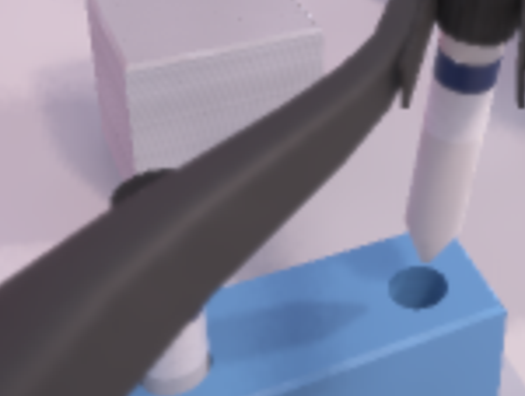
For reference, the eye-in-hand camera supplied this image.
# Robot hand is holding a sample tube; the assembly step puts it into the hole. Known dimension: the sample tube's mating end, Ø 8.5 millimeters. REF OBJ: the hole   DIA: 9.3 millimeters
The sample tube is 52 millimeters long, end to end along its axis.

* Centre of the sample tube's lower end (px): (425, 257)
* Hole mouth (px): (417, 287)
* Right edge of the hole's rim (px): (447, 287)
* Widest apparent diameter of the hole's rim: 60 px
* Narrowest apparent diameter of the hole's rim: 43 px
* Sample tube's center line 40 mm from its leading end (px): (472, 36)
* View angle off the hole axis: 46°
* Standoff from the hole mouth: 8 mm
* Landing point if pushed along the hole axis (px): (423, 298)
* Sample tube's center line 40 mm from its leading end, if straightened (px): (437, 21)
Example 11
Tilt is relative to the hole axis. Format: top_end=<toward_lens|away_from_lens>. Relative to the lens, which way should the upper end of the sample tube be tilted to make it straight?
top_end=away_from_lens
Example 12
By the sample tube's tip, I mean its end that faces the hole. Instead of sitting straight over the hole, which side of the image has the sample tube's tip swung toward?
Left
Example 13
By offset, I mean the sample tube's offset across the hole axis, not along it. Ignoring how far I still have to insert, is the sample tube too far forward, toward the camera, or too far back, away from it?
It's too far forward.
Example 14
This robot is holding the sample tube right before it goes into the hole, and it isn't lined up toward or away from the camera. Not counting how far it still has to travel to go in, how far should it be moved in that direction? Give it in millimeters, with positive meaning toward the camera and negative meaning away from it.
-2 mm
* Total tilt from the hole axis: 8°
